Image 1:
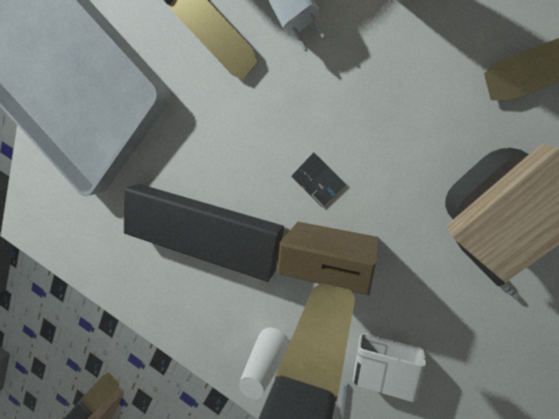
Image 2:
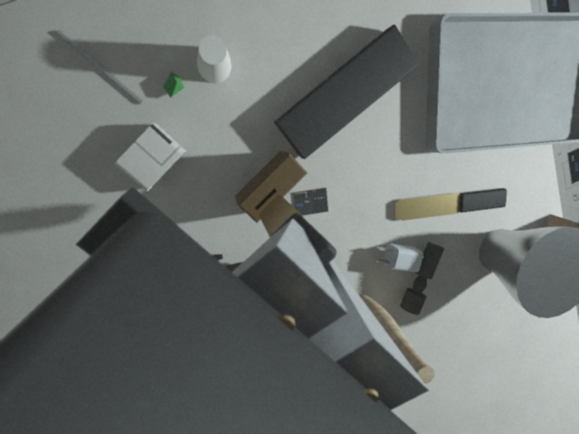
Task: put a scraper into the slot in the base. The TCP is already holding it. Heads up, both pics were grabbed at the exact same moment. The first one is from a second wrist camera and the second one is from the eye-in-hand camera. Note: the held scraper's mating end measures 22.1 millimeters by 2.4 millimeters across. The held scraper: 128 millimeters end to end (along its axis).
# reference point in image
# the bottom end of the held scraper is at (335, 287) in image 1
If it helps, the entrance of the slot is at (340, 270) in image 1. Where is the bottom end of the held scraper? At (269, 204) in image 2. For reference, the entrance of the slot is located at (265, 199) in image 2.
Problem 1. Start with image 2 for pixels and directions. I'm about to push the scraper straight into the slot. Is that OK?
Yes. It's lined up and straight, so push it straight in.
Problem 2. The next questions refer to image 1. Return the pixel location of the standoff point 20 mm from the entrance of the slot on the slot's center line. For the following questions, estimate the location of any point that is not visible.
(335, 286)
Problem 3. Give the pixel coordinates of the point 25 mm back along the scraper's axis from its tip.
(328, 312)
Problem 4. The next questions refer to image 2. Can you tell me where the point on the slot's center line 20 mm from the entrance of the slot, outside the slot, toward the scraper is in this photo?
(269, 204)
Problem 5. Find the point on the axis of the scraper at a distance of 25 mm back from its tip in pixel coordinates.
(274, 211)
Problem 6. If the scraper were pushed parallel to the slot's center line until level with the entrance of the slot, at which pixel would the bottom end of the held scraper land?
(265, 199)
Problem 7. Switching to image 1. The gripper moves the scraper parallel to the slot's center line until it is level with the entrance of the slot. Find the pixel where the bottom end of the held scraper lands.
(340, 270)
